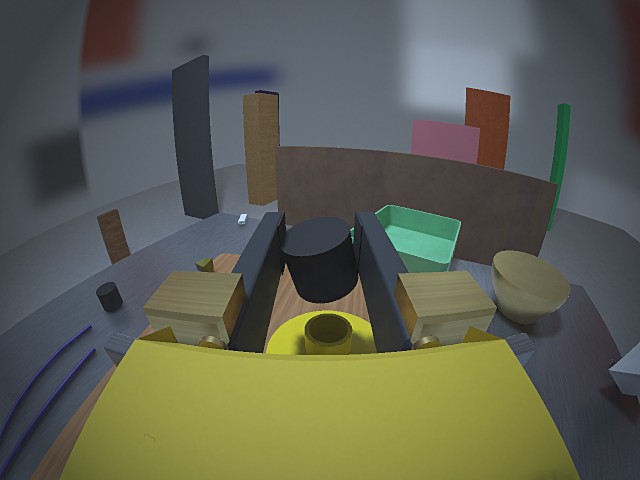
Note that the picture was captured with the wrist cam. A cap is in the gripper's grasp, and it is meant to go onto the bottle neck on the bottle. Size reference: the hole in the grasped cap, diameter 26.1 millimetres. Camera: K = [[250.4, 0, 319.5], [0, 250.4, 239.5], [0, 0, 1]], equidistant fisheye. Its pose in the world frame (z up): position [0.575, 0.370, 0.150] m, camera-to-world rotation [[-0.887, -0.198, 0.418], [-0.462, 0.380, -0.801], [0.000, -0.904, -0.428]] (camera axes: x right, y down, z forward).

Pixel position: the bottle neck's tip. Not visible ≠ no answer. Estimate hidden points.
x=328, y=328

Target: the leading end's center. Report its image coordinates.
x=326, y=280

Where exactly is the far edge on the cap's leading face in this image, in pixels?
x=326, y=261

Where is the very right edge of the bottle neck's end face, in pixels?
x=351, y=328

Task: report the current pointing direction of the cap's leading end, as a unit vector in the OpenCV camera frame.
[0.22, 0.83, 0.51]

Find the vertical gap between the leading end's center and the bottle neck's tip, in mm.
27

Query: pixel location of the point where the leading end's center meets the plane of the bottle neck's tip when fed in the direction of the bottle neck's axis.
x=326, y=323

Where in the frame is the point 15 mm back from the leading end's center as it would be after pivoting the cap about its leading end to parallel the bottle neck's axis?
x=327, y=251

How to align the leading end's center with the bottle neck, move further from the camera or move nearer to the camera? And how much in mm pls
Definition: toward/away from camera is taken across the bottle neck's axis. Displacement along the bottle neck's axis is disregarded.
4 mm nearer

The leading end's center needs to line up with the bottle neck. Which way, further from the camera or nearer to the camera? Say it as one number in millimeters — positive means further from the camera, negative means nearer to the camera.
-4

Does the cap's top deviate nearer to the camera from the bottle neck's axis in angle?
yes

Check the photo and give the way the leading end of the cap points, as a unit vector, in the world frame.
[-0.15, -0.19, -0.97]

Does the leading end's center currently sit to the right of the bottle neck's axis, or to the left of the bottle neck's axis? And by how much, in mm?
1 mm left

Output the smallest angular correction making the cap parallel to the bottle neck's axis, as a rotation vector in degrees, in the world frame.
[11, -9, 0]

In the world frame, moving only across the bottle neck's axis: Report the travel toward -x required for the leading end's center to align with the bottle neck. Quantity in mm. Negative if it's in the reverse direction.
3

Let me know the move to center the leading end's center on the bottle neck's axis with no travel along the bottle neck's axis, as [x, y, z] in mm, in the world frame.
[-2.7, 2.7, 0.0]
